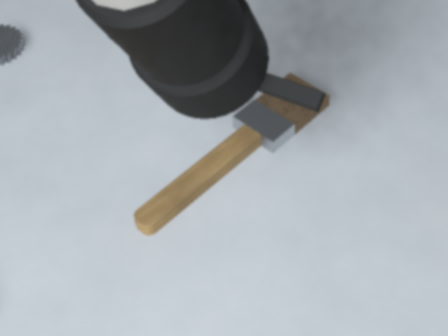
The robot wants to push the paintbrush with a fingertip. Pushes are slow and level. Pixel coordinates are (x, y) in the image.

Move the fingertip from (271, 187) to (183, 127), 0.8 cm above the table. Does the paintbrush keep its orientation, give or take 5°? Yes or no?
No
